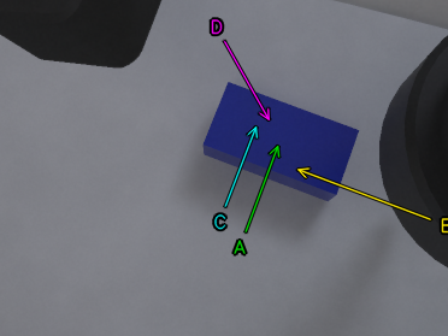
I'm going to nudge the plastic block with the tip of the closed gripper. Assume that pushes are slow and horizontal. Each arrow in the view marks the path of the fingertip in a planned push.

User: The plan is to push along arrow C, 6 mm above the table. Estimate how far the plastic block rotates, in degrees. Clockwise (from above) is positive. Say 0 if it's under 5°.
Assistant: 41
